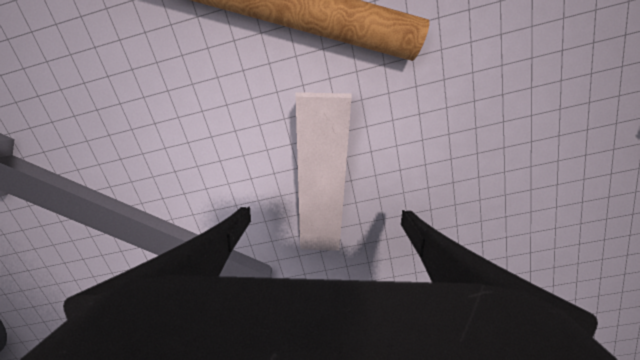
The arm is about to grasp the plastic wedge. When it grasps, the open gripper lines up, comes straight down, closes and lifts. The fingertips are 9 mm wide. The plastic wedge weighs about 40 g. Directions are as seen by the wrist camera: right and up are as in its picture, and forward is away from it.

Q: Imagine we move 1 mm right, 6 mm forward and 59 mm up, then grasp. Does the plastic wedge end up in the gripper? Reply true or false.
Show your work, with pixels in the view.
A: Open fingertips: (254, 112) and (399, 113)
Their height above the table: 7 mm
Way in: clear.
The fingers overlap it by 19 mm from their tips.
Width at the pads: 27 mm
Once gripped, the pads press on it head-on.
Weight: about 40 g
Center of mass: (322, 160), 28 mm horizontally from the middle of where it's gripped
The pads can hold that.
Answer: true
